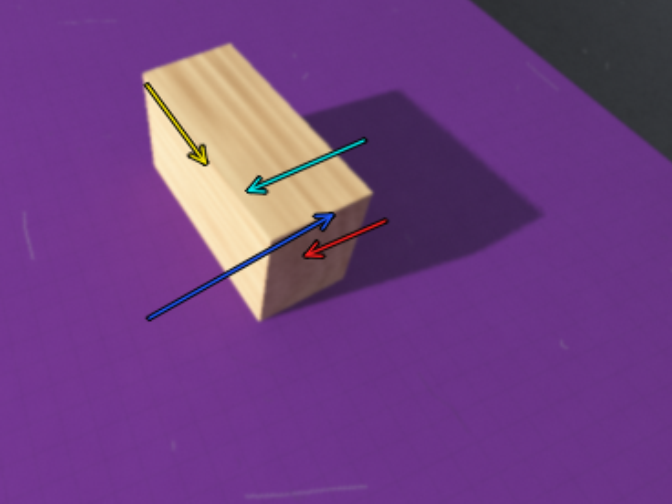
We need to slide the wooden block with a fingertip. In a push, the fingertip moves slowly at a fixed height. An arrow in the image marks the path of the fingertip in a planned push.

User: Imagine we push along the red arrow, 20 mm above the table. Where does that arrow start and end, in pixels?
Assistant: From (385, 220) to (306, 255)

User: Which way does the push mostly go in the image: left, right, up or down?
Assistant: left

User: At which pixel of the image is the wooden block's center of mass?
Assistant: (244, 176)

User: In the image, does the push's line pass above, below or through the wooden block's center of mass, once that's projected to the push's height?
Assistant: Below it

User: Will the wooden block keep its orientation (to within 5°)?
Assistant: No.
